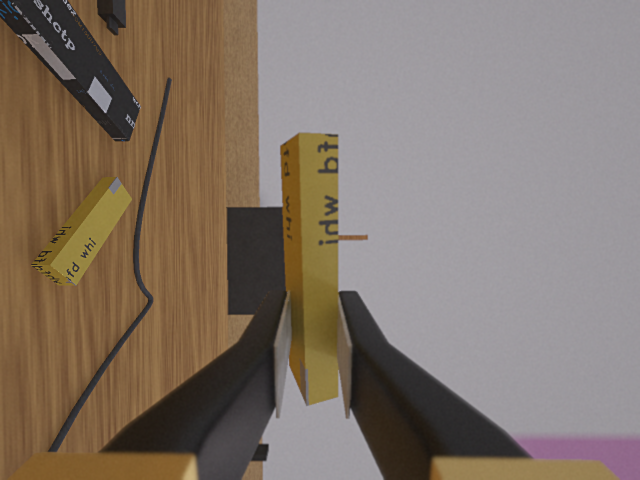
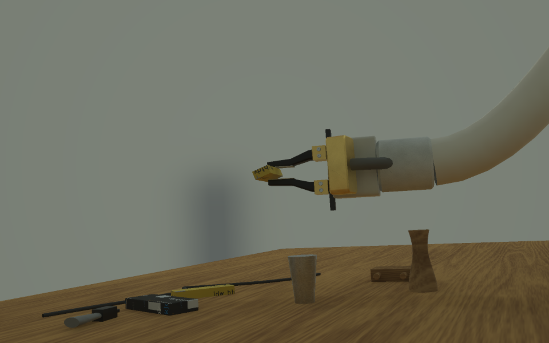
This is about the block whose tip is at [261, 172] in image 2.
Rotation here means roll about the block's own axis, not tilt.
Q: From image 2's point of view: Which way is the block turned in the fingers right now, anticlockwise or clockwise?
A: anticlockwise
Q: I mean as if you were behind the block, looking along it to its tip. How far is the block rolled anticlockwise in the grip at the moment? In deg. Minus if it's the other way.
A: -19.8
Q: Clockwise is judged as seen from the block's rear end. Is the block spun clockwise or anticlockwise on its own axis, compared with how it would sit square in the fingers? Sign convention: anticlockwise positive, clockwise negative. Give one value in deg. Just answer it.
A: -19.8
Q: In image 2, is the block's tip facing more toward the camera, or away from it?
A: toward
